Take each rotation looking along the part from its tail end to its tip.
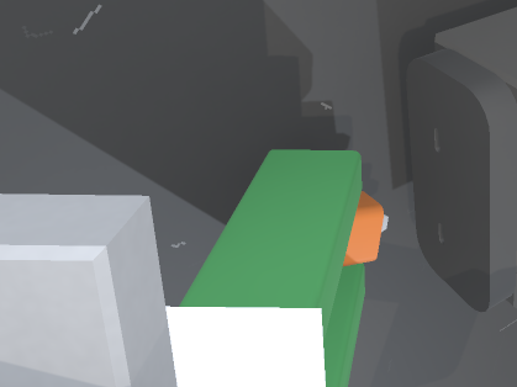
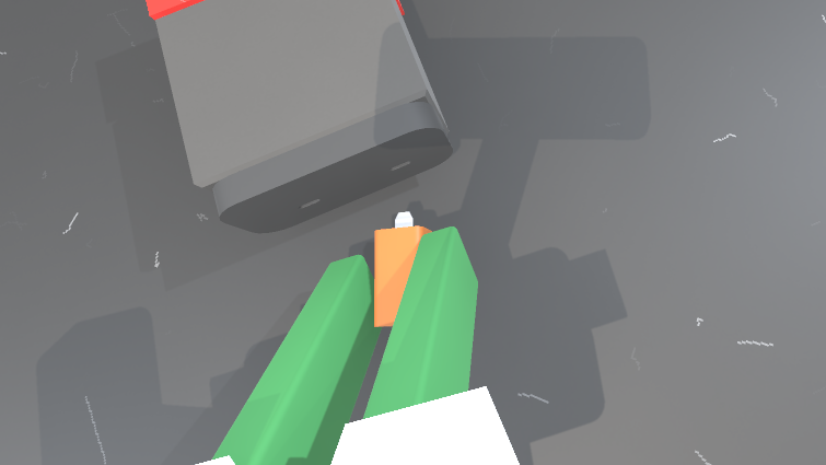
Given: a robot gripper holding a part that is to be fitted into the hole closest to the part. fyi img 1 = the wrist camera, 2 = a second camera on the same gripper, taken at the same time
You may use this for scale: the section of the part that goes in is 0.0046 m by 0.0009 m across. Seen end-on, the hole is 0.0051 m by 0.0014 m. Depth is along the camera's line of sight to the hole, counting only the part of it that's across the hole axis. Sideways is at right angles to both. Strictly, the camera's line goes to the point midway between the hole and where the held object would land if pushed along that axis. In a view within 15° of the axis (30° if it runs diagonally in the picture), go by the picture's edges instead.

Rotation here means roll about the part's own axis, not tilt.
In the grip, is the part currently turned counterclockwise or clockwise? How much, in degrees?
0 deg
